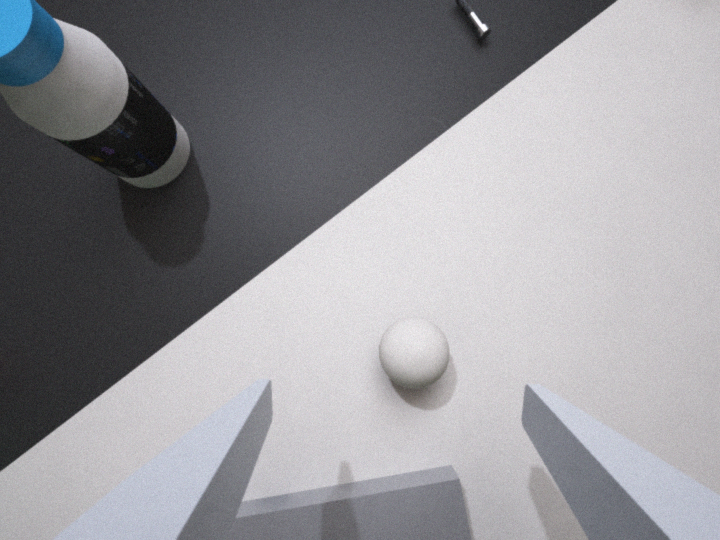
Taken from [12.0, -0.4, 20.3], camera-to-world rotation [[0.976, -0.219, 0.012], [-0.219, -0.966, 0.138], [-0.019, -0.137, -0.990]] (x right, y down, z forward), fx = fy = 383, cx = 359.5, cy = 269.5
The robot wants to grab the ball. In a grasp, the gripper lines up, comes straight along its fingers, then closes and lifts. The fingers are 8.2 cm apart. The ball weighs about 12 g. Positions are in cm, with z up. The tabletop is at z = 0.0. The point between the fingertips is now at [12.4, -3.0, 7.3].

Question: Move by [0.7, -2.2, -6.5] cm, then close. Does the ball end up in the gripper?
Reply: No

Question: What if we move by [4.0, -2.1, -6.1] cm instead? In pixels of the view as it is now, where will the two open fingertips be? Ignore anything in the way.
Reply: [392, 398] and [564, 401]

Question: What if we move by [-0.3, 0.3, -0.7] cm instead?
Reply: [267, 386] and [504, 390]
